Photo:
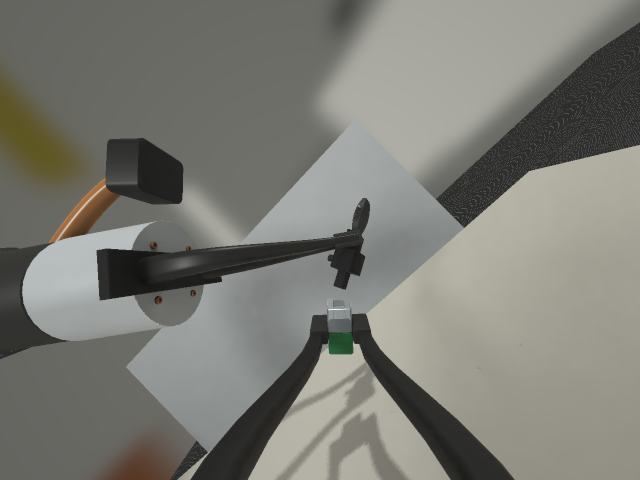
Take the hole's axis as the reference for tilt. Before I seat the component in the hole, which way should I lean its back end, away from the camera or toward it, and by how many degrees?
Toward the camera, by 14.2 degrees.
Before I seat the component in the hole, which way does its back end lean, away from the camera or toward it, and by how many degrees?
Away from the camera, by 14.2 degrees.
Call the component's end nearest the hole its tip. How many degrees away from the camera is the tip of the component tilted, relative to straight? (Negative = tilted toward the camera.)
-14.2°
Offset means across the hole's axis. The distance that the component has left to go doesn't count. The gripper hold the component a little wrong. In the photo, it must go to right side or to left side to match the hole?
Left side
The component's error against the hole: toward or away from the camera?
Away
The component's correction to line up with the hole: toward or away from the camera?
Toward
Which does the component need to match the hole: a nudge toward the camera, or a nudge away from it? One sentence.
It needs a nudge toward the camera.
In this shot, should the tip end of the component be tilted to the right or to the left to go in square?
It should be tilted to the right.
